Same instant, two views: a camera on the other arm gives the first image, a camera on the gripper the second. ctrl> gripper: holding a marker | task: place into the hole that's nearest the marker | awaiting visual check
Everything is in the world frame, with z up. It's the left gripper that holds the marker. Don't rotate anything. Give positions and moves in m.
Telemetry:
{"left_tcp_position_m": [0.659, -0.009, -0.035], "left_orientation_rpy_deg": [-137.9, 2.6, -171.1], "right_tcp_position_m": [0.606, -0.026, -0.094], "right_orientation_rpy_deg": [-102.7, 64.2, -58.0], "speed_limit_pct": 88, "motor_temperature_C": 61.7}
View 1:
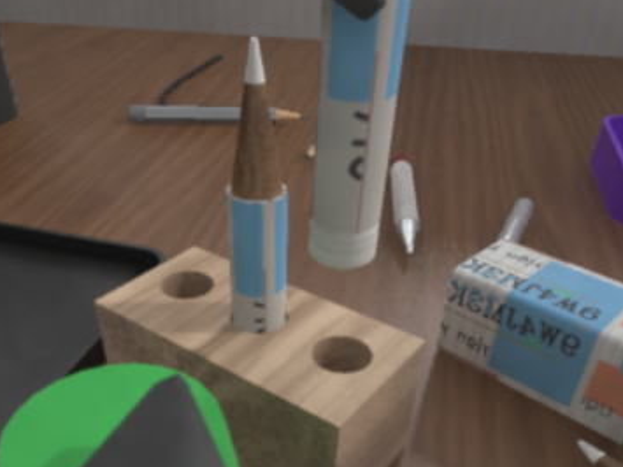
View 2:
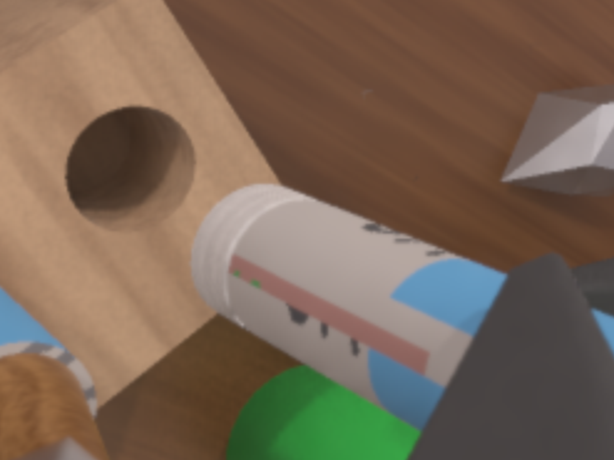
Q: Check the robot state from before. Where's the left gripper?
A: [0.659, -0.009, -0.035]
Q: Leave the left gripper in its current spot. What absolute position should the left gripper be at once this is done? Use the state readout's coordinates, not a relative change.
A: [0.659, -0.009, -0.035]
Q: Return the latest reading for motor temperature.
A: 61.7 C
